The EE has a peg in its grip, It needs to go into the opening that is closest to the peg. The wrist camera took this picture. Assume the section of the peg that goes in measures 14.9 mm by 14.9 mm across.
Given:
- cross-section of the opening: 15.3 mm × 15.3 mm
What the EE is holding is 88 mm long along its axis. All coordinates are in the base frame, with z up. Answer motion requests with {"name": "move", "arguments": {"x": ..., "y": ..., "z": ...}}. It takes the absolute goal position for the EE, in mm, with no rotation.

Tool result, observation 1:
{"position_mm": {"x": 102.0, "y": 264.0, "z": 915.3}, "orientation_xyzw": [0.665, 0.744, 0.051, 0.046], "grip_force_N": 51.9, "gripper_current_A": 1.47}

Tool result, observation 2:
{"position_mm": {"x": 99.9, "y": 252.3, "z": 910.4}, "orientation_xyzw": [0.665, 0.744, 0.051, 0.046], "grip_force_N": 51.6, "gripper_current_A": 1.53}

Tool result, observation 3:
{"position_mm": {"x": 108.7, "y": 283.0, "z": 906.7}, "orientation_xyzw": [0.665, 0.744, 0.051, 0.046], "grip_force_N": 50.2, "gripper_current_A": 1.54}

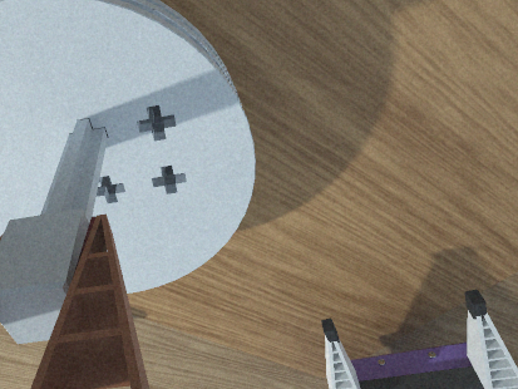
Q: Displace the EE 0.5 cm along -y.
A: {"name": "move", "arguments": {"x": 108.7, "y": 278.0, "z": 906.7}}
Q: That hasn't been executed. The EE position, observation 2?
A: {"x": 99.9, "y": 252.3, "z": 910.4}
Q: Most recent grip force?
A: 50.2 N
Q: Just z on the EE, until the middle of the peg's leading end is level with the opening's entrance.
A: {"name": "move", "arguments": {"x": 108.7, "y": 283.0, "z": 906.5}}
